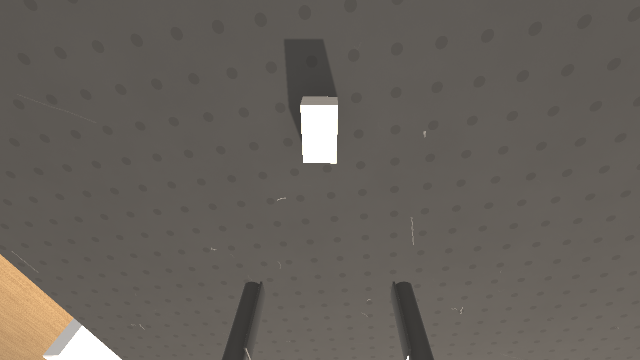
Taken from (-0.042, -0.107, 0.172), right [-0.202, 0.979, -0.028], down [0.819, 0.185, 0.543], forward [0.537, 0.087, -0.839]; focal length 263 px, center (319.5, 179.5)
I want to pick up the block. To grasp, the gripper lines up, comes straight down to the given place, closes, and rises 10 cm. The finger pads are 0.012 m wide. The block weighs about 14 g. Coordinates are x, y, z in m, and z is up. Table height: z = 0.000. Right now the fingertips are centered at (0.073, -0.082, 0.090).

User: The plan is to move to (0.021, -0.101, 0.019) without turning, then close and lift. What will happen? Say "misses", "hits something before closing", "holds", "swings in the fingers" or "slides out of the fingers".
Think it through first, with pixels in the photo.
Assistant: Open fingertips: (264, 133) and (368, 131)
Their height above the table: 0.019 m
Way in: clear.
Between the pads: nothing. They close 0.002 m short of it.
Answer: misses
